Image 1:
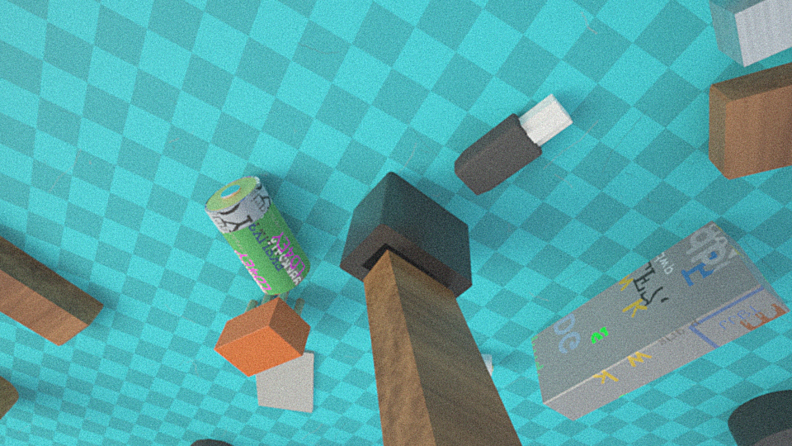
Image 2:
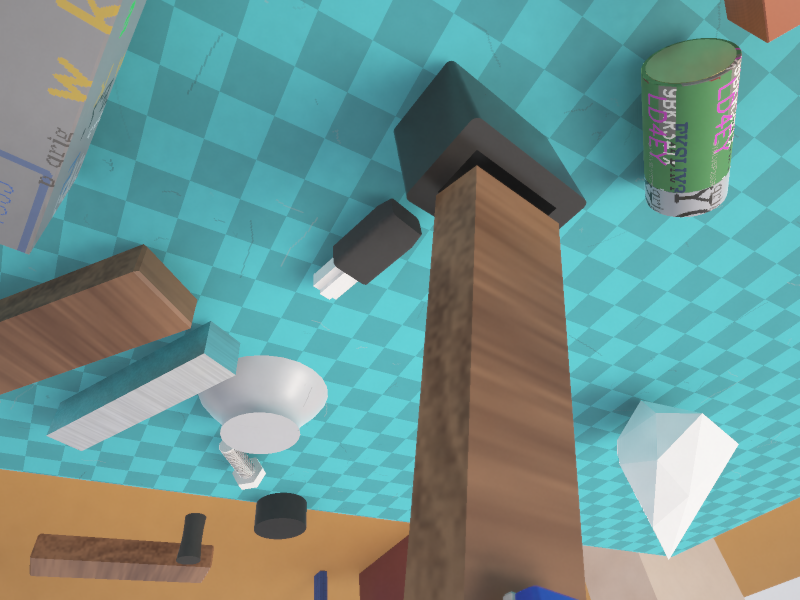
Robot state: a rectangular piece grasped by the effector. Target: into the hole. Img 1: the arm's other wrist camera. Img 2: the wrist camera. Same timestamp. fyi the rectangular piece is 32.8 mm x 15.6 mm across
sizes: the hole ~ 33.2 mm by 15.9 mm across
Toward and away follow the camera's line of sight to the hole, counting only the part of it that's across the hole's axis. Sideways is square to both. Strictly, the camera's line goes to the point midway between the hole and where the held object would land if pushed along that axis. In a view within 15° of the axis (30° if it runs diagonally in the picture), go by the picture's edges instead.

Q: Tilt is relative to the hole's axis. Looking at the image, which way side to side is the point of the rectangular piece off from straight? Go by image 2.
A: Right
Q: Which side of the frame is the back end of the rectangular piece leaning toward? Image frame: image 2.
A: Left
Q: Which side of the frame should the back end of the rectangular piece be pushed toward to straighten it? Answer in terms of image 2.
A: Right
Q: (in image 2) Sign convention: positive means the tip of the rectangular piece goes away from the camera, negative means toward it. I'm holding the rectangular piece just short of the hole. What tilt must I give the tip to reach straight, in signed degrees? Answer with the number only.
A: 8.6
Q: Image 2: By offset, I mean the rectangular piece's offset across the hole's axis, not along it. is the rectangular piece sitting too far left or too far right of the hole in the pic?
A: too far left
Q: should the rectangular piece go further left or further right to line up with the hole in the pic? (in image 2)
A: further right
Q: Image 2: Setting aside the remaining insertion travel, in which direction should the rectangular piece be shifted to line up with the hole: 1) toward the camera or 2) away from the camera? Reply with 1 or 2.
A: 2
